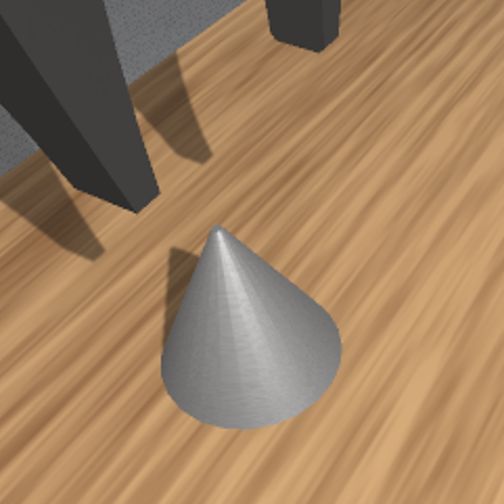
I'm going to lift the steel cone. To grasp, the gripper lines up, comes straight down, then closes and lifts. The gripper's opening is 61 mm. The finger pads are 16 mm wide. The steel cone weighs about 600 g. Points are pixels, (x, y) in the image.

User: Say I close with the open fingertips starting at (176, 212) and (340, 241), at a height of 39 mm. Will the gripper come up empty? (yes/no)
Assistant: yes
